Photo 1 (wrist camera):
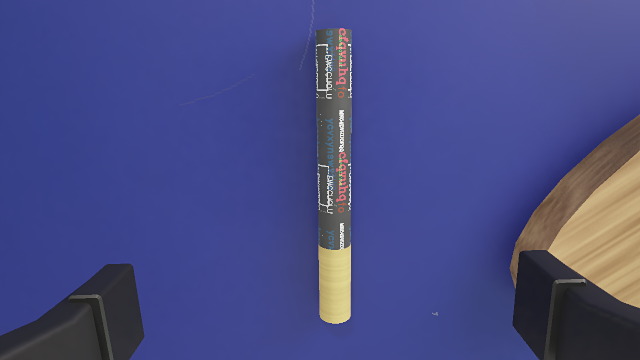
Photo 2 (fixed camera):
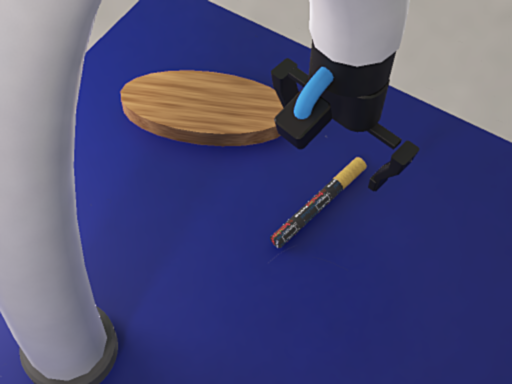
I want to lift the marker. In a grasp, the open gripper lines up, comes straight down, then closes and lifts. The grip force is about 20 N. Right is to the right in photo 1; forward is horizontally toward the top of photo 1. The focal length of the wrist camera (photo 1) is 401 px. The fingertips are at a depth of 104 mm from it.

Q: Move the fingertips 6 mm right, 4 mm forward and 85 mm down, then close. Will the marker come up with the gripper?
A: No.

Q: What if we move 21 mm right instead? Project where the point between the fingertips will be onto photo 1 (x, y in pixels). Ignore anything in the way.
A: (408, 295)

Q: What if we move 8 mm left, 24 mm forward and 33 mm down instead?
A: (300, 175)

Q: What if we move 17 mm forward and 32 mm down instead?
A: (325, 197)
